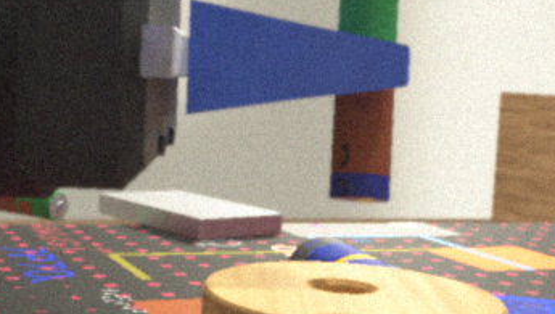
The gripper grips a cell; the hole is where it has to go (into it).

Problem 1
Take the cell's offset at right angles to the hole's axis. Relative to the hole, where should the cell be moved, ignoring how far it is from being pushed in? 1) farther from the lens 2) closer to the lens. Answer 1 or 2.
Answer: 2
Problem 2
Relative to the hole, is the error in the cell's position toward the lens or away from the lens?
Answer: Away from the lens
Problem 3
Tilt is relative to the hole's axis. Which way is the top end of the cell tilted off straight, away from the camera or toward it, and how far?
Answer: Away from the camera, 10 degrees
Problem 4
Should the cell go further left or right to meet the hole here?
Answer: left
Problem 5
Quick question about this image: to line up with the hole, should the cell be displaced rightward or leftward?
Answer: It should be displaced leftward.
